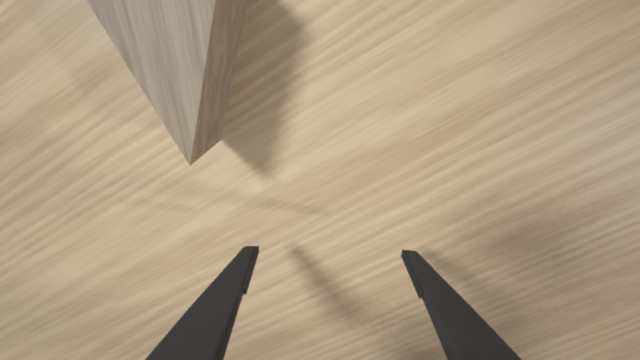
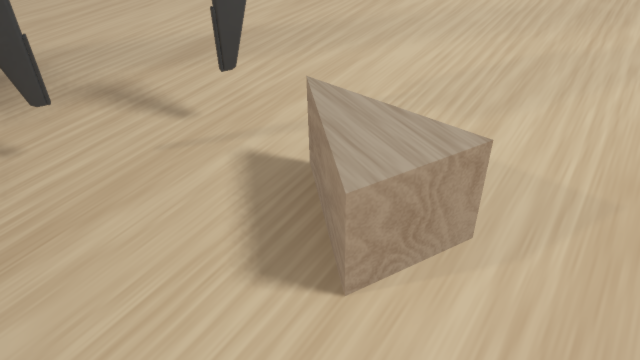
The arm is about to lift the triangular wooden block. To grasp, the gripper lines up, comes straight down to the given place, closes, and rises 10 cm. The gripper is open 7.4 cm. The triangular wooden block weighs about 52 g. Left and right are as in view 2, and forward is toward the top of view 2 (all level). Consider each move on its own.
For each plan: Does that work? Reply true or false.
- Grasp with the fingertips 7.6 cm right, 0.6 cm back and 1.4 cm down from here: false
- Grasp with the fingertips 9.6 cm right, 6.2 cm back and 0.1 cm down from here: true
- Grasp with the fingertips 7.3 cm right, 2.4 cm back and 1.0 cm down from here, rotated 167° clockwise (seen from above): true
